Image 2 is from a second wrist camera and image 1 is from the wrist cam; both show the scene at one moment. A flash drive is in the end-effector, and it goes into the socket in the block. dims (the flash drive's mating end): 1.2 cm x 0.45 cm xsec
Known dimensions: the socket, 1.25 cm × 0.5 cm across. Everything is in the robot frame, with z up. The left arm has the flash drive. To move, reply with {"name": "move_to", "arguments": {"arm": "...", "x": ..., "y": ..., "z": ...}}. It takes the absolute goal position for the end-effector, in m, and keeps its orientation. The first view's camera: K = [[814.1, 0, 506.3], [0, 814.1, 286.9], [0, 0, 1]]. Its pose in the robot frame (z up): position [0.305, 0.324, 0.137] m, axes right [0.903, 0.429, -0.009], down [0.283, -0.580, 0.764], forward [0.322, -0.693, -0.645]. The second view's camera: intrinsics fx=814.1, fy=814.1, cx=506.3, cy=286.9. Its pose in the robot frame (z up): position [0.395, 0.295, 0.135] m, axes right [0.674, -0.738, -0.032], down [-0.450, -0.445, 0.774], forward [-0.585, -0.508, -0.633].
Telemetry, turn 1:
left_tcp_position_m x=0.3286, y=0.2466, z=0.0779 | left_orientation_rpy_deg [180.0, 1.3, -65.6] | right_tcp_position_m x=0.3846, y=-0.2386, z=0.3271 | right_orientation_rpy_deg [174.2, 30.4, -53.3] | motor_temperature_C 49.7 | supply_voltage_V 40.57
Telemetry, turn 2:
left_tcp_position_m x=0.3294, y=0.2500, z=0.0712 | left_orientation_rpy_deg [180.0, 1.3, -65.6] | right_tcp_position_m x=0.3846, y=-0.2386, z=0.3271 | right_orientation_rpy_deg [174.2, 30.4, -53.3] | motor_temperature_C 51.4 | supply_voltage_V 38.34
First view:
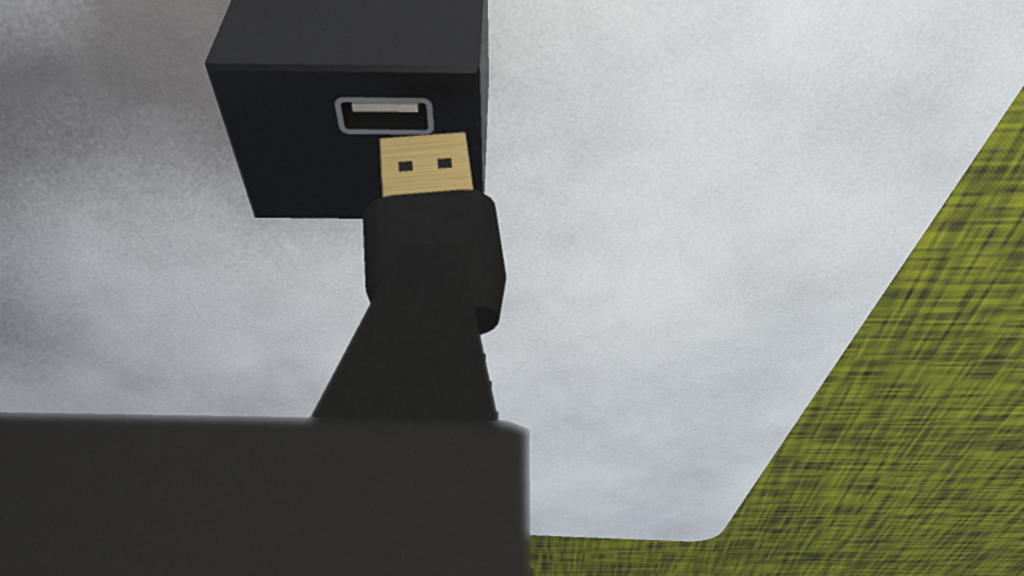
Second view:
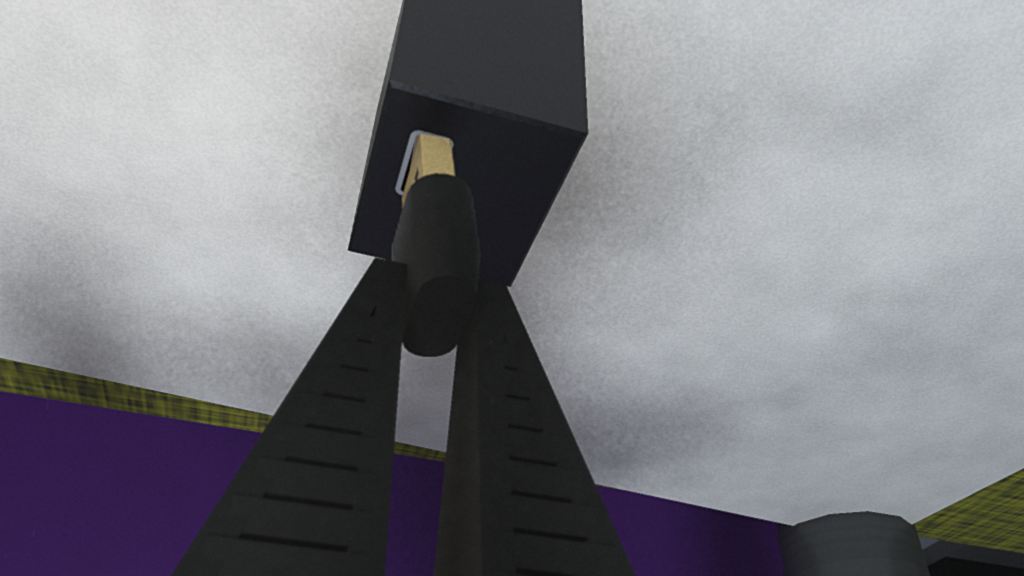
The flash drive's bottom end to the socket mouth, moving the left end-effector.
{"name": "move_to", "arguments": {"arm": "left", "x": 0.3240, "y": 0.2470, "z": 0.0642}}
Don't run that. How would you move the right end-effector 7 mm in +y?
{"name": "move_to", "arguments": {"arm": "right", "x": 0.3846, "y": -0.2316, "z": 0.3271}}
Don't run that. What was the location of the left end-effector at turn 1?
x=0.3286, y=0.2466, z=0.0779
